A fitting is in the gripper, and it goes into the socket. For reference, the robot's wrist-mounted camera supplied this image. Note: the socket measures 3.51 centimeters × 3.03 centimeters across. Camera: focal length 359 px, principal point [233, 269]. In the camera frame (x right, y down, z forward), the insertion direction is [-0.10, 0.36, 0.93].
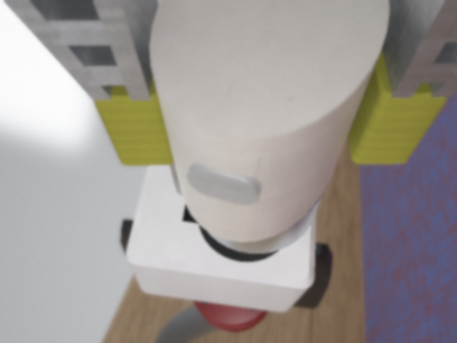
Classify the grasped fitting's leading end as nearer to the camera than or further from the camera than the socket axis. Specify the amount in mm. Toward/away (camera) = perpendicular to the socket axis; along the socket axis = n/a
8.9 mm nearer
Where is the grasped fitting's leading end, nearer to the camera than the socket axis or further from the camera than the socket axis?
Nearer
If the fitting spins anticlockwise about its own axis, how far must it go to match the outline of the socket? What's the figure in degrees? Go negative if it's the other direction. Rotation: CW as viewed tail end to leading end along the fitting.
10.8
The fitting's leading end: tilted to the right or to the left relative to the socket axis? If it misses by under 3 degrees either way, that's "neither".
Right
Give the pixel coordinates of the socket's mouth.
[244, 219]
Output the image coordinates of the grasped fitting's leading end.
[255, 202]
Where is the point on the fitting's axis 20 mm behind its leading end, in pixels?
[260, 147]
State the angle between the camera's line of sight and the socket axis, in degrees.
30.3
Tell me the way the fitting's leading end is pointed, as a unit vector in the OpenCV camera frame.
[0.01, 0.38, 0.92]
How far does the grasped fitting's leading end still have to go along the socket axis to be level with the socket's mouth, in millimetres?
24.8 mm
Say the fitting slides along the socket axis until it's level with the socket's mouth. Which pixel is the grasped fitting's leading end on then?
[243, 244]
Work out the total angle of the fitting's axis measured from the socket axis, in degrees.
6.4
